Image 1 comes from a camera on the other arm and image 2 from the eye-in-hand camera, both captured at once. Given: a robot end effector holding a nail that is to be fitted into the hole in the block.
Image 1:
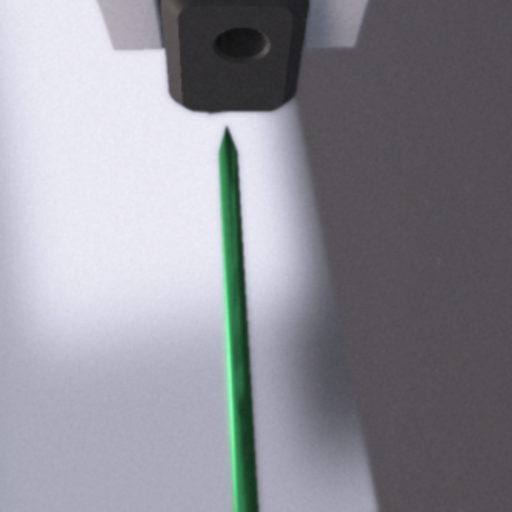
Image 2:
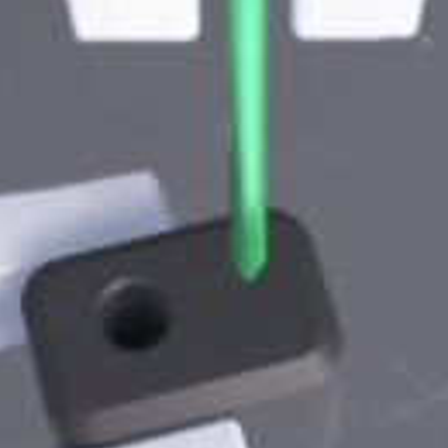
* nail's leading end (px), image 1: (226, 125)
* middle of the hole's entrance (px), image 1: (241, 45)
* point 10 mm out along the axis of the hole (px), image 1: (243, 126)
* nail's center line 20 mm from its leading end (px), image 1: (235, 300)
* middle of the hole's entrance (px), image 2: (134, 314)
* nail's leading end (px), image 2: (248, 279)
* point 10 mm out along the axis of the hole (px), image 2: (125, 256)
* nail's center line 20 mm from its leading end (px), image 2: (246, 134)
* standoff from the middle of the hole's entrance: 5 mm
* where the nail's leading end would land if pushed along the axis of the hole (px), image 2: (248, 305)
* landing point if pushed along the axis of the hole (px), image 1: (226, 90)

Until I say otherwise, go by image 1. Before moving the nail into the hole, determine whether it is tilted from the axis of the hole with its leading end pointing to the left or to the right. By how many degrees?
left, 2°

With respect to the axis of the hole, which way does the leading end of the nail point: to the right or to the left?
left

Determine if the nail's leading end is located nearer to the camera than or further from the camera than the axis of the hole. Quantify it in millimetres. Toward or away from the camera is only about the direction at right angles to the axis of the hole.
further, 8 mm

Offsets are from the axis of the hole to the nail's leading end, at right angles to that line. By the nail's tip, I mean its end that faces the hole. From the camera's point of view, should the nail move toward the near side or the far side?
Toward the near side.

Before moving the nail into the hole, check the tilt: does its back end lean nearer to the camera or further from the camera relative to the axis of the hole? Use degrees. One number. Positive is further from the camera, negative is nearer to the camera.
1

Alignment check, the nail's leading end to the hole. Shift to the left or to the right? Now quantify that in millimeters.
right, 2 mm

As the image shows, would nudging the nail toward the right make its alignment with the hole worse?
No
